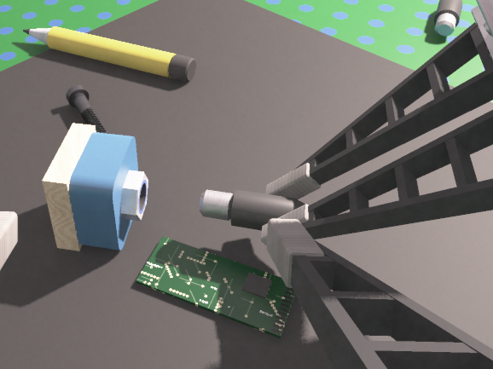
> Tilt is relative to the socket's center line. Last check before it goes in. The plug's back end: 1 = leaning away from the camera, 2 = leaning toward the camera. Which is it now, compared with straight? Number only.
2
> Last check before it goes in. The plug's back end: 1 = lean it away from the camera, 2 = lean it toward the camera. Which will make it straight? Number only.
1
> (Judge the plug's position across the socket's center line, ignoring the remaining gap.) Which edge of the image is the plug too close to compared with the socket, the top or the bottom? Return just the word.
top
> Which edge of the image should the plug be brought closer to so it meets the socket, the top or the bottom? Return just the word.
bottom
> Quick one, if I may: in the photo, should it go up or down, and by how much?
Down, 0.7 mm
